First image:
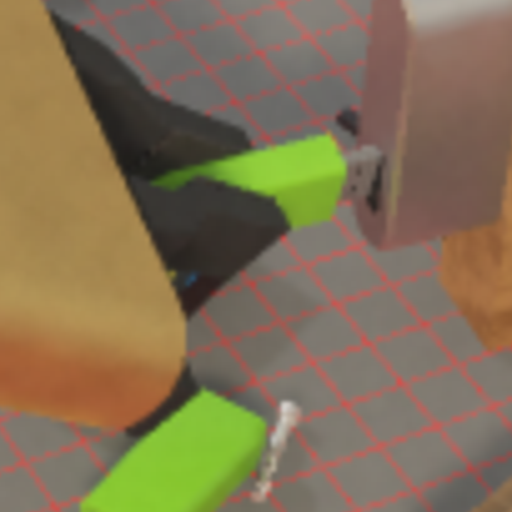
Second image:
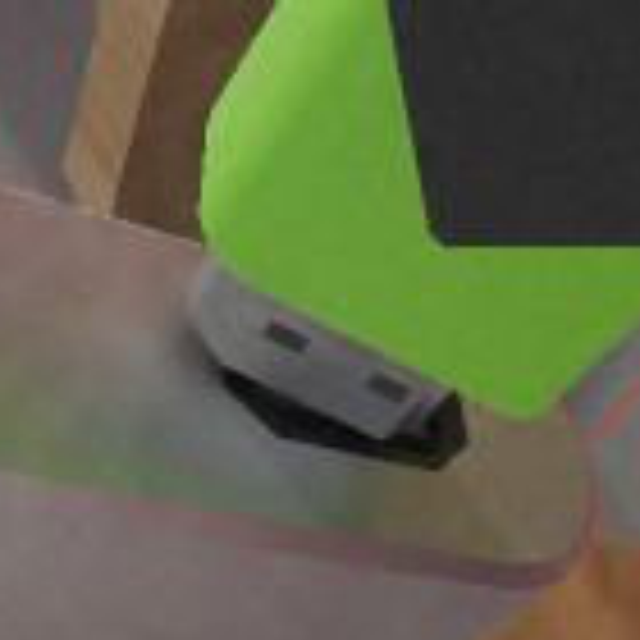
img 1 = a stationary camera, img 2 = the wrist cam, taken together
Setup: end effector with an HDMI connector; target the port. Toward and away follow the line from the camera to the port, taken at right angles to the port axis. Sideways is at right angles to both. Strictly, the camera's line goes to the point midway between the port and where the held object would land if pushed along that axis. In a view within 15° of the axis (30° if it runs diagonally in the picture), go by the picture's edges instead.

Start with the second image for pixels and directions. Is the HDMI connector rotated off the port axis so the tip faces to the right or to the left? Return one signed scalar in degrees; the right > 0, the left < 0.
0

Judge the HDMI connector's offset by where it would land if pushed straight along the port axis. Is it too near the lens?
Yes

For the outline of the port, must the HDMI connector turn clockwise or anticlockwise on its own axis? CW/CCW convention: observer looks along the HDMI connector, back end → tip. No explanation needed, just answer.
anticlockwise

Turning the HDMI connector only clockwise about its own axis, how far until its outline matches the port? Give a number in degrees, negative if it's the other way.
-14
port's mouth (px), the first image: (373, 177)
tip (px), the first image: (370, 167)
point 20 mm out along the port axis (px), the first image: (284, 199)
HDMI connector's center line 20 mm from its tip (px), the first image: (281, 189)
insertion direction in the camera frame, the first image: [0.94, -0.23, 0.24]
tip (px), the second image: (304, 372)
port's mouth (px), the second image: (350, 402)
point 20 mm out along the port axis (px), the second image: (546, 180)
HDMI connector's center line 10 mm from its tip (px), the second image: (393, 264)
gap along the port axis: 1 mm
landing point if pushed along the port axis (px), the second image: (295, 383)
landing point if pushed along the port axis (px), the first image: (375, 165)

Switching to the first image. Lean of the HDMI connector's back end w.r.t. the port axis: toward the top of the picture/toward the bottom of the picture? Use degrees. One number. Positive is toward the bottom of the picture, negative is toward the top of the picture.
0
